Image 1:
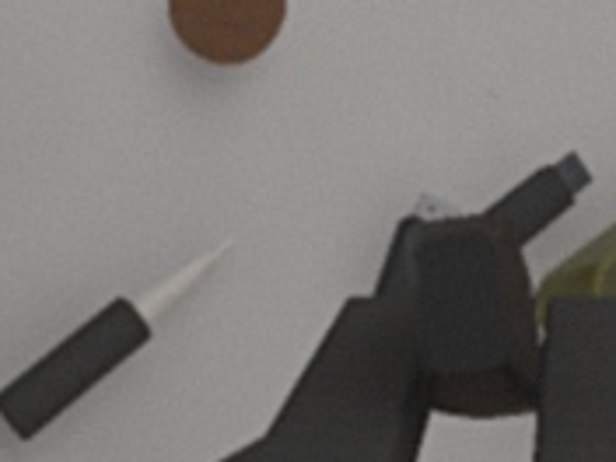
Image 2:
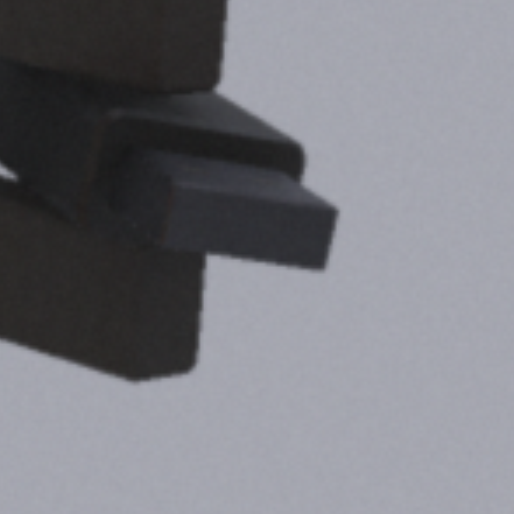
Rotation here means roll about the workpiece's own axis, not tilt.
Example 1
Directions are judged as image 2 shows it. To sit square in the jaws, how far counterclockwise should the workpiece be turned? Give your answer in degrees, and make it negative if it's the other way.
8
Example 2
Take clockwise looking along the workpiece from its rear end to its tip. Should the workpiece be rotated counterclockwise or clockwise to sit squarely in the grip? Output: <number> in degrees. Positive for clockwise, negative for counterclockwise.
8
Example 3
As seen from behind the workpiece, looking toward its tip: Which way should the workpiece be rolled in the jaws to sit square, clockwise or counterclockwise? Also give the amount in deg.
clockwise, 8°
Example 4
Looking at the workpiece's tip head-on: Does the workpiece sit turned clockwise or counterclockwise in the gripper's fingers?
clockwise
